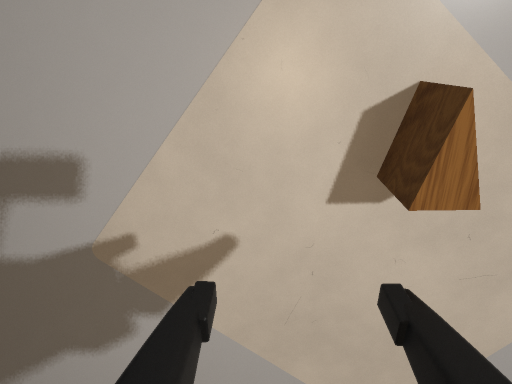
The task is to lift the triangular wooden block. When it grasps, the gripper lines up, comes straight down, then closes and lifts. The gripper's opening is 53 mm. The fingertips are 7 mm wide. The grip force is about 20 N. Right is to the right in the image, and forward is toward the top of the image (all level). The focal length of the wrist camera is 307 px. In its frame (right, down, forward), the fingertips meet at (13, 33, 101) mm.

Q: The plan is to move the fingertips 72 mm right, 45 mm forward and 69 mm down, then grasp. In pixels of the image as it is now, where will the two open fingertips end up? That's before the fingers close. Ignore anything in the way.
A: (384, 118) and (499, 117)

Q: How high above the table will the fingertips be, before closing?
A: 24 mm

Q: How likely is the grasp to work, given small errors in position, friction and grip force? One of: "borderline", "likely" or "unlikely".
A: likely
